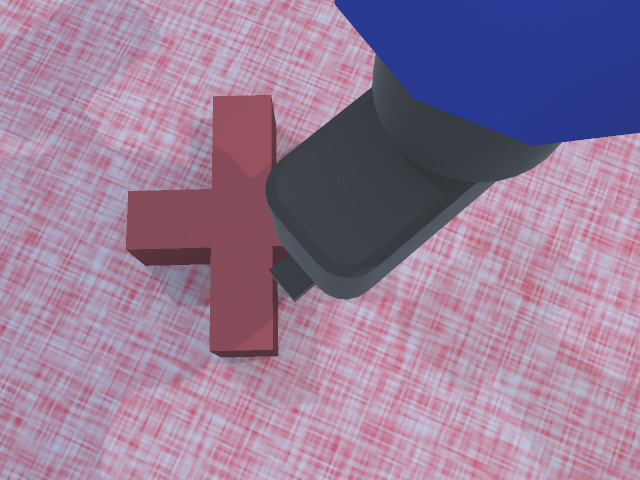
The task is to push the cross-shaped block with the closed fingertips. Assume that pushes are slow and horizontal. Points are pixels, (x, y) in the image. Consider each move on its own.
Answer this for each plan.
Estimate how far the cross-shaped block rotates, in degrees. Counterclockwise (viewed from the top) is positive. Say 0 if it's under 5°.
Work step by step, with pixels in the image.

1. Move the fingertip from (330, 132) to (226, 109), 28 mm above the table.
Center of mass: (245, 227)
Looking along the push, its line passes 48 mm right of the center of mass.
Pushing on the right turns it counterclockwise.
Answer: 23

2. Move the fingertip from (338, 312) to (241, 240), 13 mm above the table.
Center of mass: (245, 227)
Looking along the push, its line passes 5 mm left of the center of mass.
Pushing on the left turns it clockwise.
Answer: -8
